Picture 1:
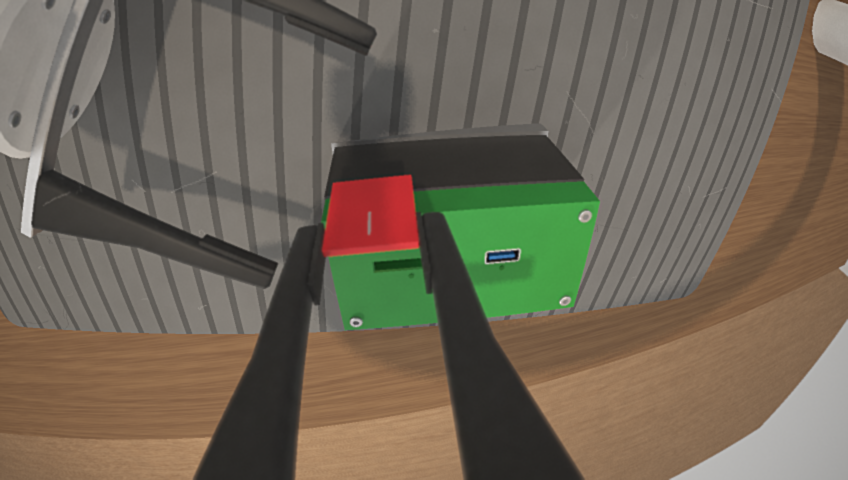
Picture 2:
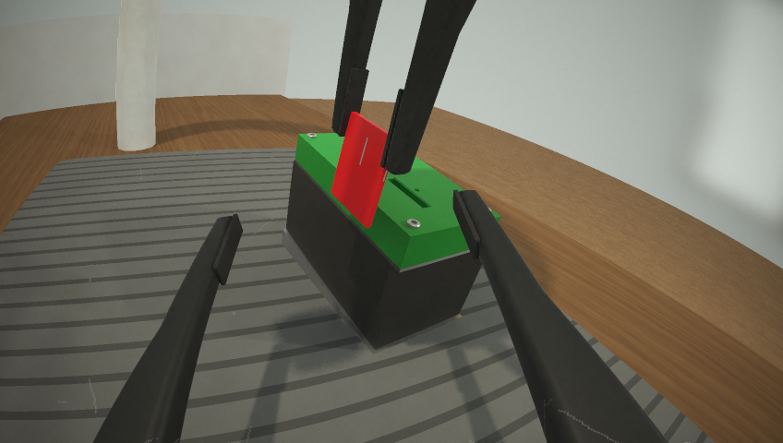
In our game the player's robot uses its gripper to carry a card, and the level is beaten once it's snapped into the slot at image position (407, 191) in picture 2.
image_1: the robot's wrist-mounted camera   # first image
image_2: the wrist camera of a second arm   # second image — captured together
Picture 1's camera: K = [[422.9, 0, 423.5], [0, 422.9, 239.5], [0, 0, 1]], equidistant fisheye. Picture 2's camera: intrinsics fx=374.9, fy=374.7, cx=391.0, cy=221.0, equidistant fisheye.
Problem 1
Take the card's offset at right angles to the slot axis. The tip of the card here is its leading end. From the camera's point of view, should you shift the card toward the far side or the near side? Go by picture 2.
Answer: The far side

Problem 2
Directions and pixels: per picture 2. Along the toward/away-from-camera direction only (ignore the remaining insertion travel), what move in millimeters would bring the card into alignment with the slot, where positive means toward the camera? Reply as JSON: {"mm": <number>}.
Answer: {"mm": -31}

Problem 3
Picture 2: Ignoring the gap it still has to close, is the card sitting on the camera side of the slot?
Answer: Yes

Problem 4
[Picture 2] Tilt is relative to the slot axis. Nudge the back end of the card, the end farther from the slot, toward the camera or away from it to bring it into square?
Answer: Toward the camera

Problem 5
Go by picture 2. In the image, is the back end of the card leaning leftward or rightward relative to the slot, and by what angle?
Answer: Rightward, 3.2°

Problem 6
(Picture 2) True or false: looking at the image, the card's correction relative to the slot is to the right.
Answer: True

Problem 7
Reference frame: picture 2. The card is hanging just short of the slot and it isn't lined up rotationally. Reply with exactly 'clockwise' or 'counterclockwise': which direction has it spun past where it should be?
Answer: counterclockwise

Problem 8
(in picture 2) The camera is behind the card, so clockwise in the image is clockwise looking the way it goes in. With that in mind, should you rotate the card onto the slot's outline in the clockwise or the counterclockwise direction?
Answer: Rotate it in the clockwise direction.

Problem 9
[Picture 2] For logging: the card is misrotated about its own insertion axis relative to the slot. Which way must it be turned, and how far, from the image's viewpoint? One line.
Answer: clockwise 1.8 degrees
